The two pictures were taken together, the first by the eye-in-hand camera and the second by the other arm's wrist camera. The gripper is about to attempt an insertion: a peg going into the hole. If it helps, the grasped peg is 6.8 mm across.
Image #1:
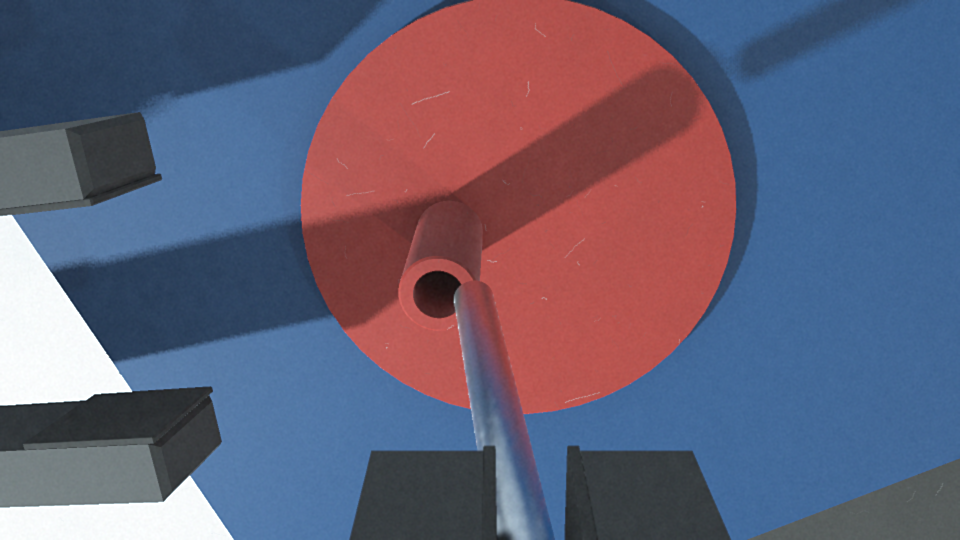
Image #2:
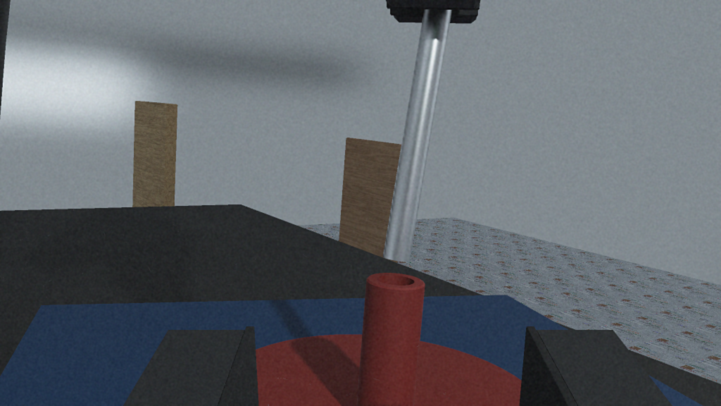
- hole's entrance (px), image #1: (438, 294)
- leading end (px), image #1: (473, 298)
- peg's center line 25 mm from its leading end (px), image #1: (489, 373)
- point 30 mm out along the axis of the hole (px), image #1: (424, 371)
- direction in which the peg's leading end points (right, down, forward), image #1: [-0.10, -0.40, 0.91]
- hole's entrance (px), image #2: (395, 280)
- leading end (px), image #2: (396, 259)
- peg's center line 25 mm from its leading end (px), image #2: (413, 159)
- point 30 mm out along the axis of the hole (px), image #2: (406, 154)
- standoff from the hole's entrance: 3.7 mm
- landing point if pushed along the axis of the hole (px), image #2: (395, 273)
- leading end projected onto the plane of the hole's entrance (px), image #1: (474, 290)
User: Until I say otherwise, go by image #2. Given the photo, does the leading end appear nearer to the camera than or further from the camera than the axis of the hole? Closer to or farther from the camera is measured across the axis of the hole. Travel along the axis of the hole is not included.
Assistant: further
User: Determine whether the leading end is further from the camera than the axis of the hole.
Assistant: yes
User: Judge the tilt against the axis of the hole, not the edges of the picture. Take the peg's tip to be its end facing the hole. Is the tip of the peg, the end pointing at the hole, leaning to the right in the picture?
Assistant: No
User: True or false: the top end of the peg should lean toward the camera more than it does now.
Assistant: True
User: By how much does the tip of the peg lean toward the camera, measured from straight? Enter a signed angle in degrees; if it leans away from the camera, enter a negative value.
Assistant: 7°
